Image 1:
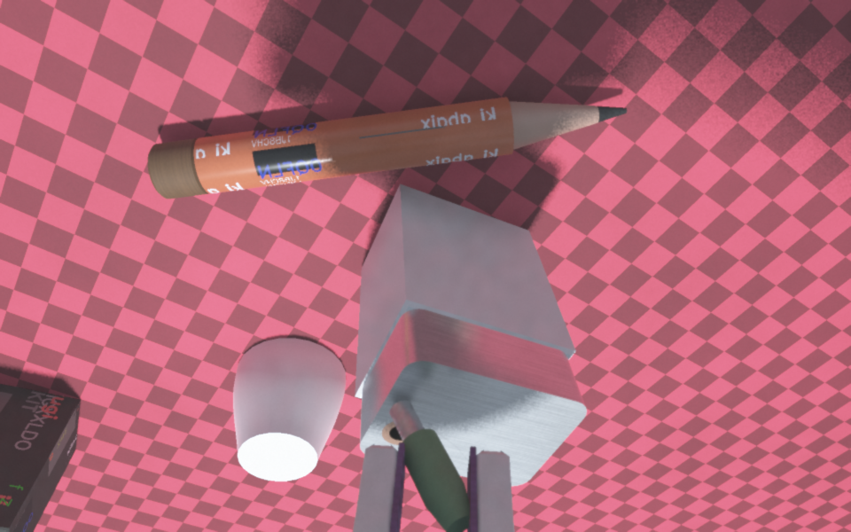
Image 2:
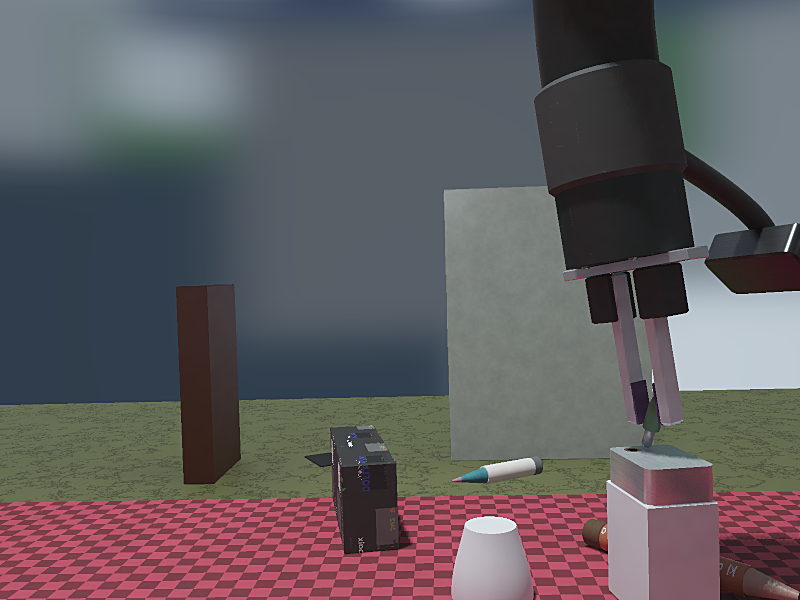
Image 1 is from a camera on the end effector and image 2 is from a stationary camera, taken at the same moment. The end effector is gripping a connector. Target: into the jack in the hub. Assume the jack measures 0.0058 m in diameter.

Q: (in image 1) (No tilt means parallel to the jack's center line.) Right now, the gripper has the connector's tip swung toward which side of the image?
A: Left
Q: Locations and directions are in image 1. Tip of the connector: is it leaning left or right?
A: Left.
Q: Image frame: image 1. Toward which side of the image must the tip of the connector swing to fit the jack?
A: Right
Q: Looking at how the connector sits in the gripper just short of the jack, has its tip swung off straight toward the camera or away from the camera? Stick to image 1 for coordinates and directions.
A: Its tip has swung 2° toward the camera.
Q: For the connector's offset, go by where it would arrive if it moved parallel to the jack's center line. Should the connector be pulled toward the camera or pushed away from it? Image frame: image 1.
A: pushed
